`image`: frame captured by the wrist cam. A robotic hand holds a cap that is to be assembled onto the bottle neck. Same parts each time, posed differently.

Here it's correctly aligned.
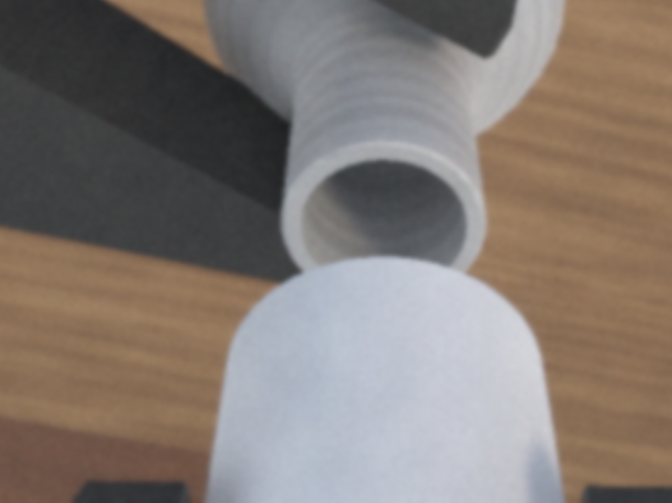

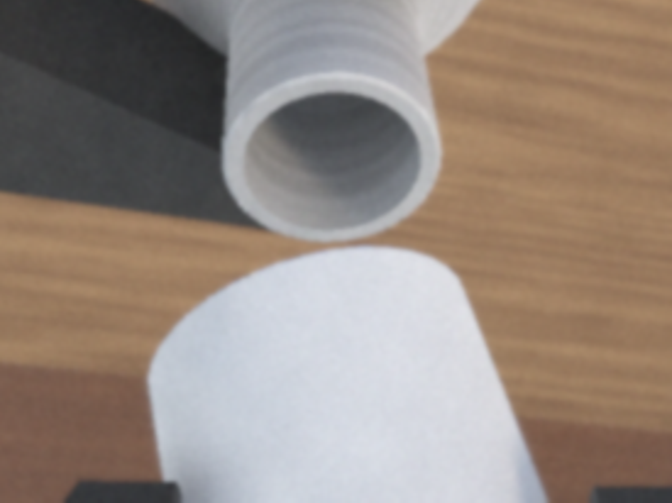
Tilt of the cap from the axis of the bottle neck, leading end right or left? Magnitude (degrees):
left, 12°
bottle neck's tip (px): [332, 163]
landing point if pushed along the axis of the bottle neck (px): [306, 201]

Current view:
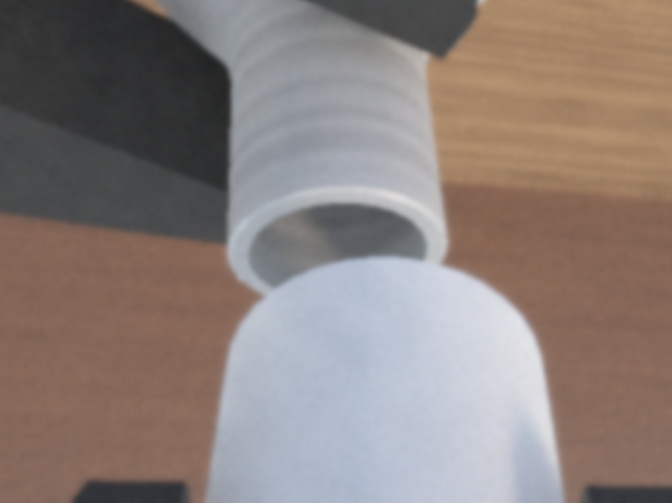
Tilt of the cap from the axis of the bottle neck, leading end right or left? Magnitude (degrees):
right, 4°
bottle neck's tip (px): [338, 254]
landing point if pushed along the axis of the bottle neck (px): [374, 248]

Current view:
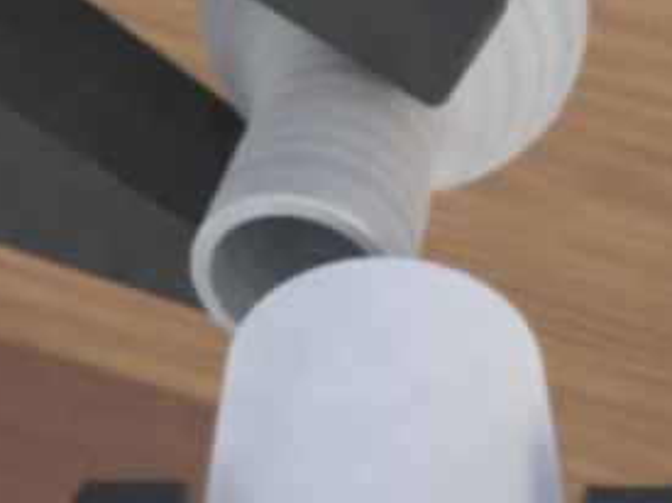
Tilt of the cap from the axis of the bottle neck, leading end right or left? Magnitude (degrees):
left, 10°
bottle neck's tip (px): [296, 286]
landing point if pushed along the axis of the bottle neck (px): [398, 312]

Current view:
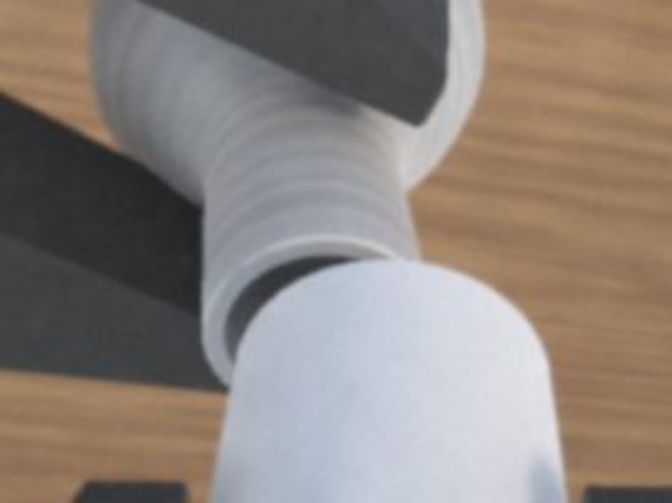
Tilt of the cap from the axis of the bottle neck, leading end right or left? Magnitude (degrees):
right, 9°
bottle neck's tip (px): [318, 330]
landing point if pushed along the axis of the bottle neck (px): [382, 336]

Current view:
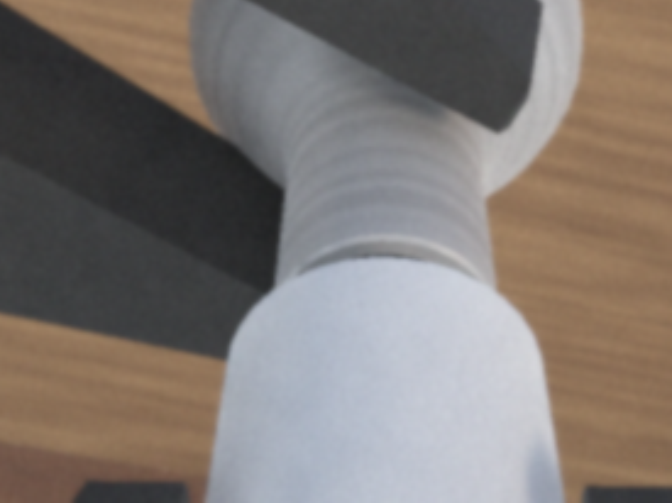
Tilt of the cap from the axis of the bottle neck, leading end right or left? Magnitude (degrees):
0°
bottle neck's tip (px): [385, 327]
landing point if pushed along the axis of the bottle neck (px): [384, 327]
